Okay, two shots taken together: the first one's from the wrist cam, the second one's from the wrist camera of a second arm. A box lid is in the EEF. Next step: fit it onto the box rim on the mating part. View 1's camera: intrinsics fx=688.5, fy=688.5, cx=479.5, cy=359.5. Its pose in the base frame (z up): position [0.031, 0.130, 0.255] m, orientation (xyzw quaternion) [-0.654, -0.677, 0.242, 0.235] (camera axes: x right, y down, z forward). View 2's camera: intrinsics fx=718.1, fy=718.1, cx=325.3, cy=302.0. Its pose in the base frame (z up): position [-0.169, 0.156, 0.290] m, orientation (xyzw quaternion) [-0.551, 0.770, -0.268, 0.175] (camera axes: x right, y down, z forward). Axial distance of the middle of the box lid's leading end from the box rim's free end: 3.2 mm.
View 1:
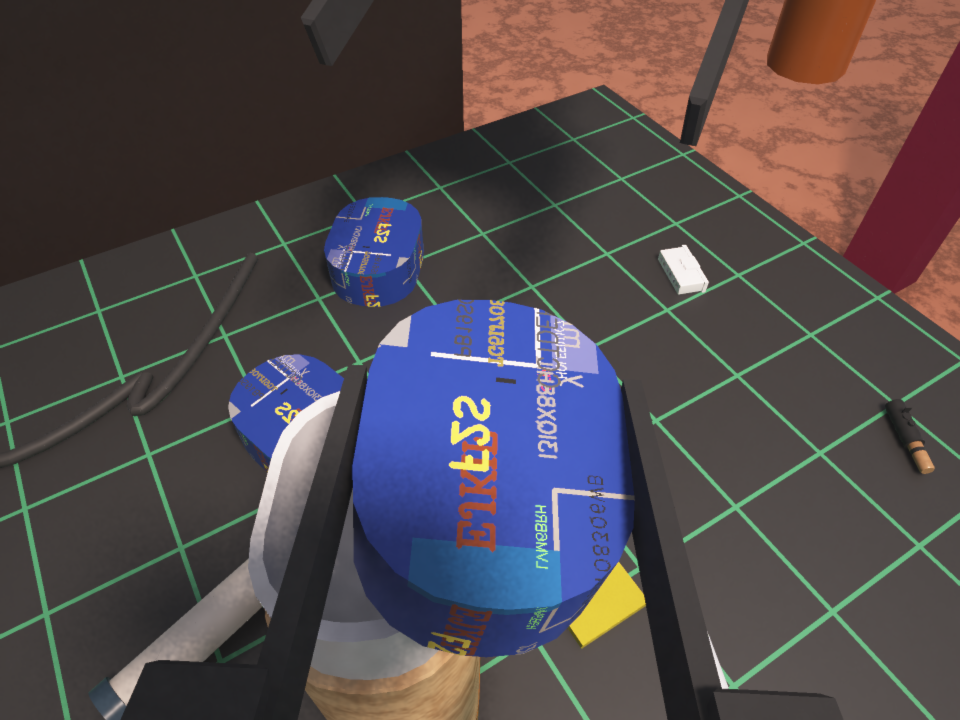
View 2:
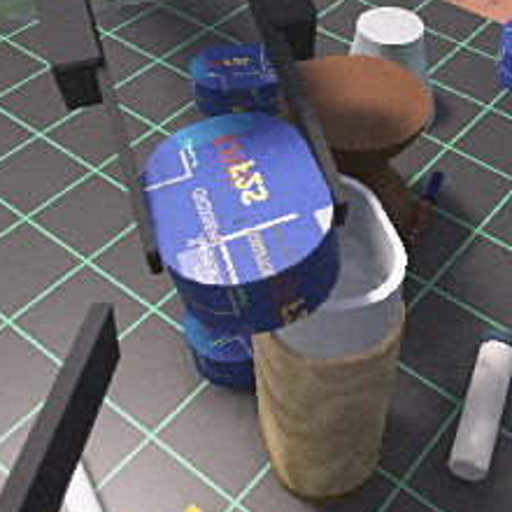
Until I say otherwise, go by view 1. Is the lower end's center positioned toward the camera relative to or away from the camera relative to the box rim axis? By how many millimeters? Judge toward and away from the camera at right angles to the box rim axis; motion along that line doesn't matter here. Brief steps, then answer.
View 1: lower end at (479, 494), box rim at (363, 497)
View 2: lower end at (250, 246), box rim at (325, 236)
Let g be the gap along the axis, d the offset away from view 1's camera, and s the offset to the right in view 1
s ≈ 22.4 mm
In view 1 it looks -5.8 mm out along the axis: 0.49 g + 0.86 d - 0.14 s = -5.8
In view 2 it looks -3.7 mm out along the axis: 0.68 g - 0.62 d - 0.4 s = -3.7
Solving: g = 3.2 mm, d = -4.9 mm
Final answer: Toward, 4.9 mm
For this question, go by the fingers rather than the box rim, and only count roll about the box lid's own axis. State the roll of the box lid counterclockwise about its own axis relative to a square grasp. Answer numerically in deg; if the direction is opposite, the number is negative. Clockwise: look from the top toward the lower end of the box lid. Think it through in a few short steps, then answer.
Across its lower end, its midline runs from (360, 482) to (593, 505)
Square in the fingers, that would run from (360, 482) to (593, 505)
So it's rolled about 0°
Final answer: 0
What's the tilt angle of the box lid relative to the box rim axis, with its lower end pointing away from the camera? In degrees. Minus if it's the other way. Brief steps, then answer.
Lower end at (479, 494)
20 mm back along its center line: (494, 438)
If it were straight, that would be at (478, 437)
The difference has a component of 2.5 px toward the camera
At about 4.95 px/mm, that's 2.5 / 4.95 = 0.5 mm
Its top leans asin(0.5 / 20) = 1° that way, so its lower end points away from the camera
Final answer: 1
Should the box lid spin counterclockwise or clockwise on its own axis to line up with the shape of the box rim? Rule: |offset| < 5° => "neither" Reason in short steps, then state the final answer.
Across its lower end, its midline runs from (360, 482) to (593, 505)
Matched to the box rim, that would run from (360, 482) to (593, 505)
So it's rolled about 0°
Final answer: neither
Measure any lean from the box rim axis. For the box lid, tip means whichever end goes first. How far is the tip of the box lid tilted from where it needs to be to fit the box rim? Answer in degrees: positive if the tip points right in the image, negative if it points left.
-8°
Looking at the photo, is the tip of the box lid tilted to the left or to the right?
To the left.
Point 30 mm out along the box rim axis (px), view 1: (340, 410)
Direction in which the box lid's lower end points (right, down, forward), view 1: [-0.14, 0.63, 0.77]
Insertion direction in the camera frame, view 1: [0.00, 0.64, 0.77]
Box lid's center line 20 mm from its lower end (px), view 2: (236, 198)
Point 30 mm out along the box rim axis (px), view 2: (328, 158)
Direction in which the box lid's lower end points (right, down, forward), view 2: [0.10, 0.56, 0.82]
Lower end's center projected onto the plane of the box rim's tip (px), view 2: (250, 253)
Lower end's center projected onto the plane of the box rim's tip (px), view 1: (479, 502)
